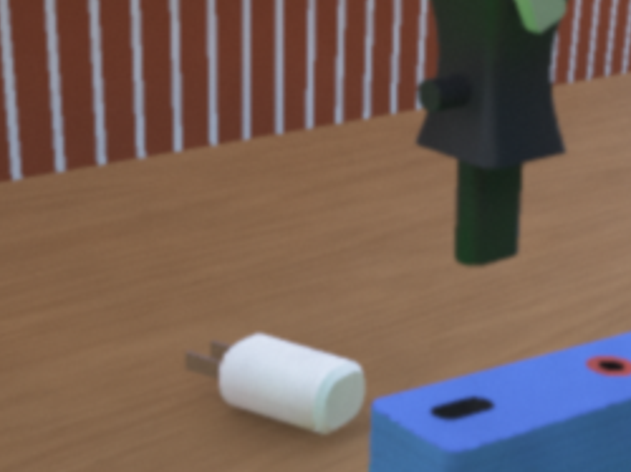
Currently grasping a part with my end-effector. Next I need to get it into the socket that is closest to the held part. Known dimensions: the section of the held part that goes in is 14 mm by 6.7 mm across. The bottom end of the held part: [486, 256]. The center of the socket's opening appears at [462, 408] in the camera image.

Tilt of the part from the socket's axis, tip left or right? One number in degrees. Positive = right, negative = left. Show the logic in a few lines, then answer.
Tip at [486, 256]
30 mm back along its center line: [493, 93]
If it were straight, that would be at [498, 92]
The difference has a component of 5.2 px left
At about 5.77 px/mm, that's 5.2 / 5.77 = 0.9 mm
Its top leans asin(0.9 / 30) = 2° that way, so its tip points right
Answer: 2

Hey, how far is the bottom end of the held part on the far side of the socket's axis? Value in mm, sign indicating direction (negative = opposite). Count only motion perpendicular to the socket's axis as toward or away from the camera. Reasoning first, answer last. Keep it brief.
Tip at [486, 256], socket at [462, 408]
Gap along the axis ≈ 32.9 mm
Pushed straight in, it lands at [474, 417]
Its miss has a component of 8.4 px closer to the camera
Scale that way ≈ 2.15 px/mm
Offset = 8.4 / 2.15 = 3.9 mm
Answer: -3.9

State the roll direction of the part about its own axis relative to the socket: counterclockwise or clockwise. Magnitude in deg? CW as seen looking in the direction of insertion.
5° counterclockwise

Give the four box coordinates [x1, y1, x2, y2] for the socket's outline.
[429, 396, 494, 420]
